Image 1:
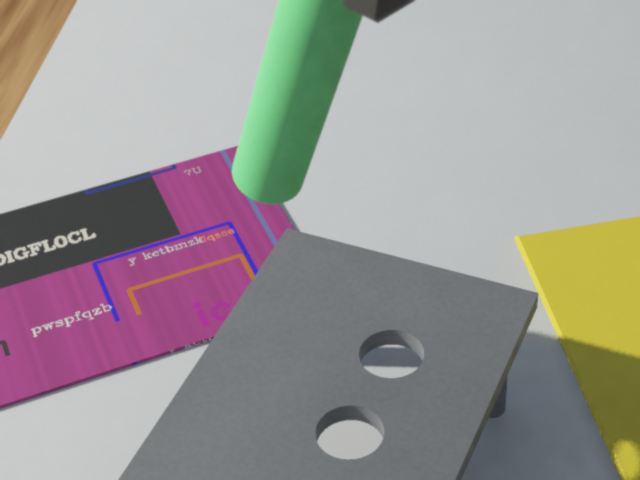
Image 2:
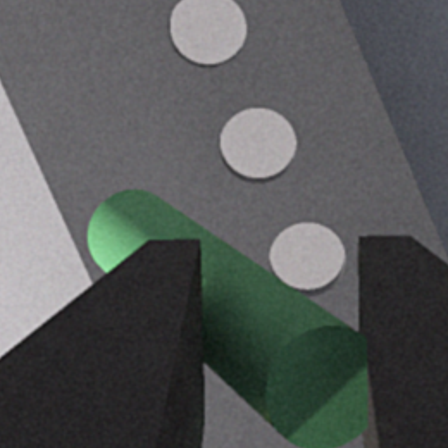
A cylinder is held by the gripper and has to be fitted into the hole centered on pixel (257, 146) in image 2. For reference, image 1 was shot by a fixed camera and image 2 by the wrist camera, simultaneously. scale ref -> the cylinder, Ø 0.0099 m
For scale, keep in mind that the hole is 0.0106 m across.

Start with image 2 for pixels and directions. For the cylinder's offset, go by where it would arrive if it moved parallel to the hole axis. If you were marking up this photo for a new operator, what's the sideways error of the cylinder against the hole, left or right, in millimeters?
Left, 13.3 mm
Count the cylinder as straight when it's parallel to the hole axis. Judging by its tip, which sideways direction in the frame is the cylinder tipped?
Left
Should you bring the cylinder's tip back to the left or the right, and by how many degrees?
The right, 20°
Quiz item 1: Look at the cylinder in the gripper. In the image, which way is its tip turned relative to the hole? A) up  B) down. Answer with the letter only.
B
